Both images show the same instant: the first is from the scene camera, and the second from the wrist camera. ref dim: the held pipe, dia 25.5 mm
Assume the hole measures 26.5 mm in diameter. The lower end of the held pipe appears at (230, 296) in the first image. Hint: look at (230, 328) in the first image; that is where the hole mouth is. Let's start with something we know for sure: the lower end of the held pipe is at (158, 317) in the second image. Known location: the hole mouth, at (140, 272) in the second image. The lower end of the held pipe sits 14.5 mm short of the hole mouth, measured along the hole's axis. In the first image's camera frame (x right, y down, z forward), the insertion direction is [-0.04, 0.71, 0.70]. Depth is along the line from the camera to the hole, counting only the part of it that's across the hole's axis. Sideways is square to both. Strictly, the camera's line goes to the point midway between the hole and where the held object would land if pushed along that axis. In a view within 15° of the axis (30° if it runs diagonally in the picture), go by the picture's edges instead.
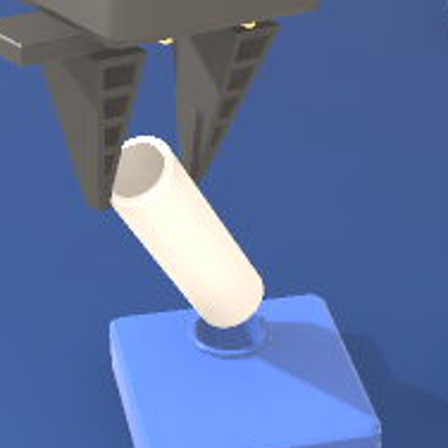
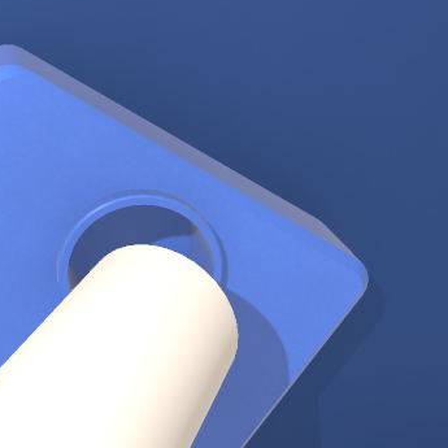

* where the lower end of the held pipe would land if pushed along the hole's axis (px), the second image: (140, 273)
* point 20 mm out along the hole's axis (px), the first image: (229, 283)
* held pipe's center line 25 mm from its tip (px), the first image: (203, 260)
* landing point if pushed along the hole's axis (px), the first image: (230, 329)
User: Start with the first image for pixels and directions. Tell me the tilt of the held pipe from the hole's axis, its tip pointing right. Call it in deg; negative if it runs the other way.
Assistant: 22
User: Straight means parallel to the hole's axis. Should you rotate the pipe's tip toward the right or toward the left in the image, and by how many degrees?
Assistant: Toward the left, 22°
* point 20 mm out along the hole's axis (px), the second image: (165, 336)
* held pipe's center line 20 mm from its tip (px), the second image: (109, 387)
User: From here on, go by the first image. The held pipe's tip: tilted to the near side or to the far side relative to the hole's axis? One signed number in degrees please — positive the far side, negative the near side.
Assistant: 24
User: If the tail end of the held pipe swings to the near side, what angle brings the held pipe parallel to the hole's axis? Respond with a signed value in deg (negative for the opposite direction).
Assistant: -24
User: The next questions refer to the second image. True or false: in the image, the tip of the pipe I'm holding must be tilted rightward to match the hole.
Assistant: False
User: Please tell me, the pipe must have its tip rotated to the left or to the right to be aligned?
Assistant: To the left.
